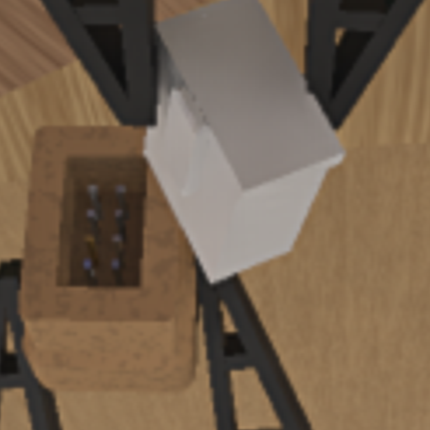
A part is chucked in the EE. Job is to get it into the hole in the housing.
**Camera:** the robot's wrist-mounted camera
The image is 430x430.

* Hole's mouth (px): (102, 220)
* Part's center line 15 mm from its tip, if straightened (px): (213, 131)
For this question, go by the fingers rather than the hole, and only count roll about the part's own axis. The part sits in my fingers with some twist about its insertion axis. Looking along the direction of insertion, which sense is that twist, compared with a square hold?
Counterclockwise
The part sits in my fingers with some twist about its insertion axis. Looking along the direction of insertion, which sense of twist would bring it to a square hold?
Clockwise
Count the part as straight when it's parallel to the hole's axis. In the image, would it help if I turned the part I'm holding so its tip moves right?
Yes
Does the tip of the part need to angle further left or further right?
Further right
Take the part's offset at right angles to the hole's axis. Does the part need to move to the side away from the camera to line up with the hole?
Yes
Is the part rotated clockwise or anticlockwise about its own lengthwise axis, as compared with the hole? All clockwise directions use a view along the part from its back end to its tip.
Anticlockwise
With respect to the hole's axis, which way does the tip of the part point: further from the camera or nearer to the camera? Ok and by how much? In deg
2° further
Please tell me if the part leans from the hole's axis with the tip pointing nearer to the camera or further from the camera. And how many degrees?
2° further
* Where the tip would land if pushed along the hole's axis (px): (218, 253)
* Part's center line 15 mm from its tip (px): (235, 133)
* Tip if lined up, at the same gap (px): (88, 166)
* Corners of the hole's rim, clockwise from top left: (65, 155), (148, 156), (140, 288), (55, 287)
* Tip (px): (216, 201)
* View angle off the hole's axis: 24°
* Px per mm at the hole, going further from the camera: 8.4
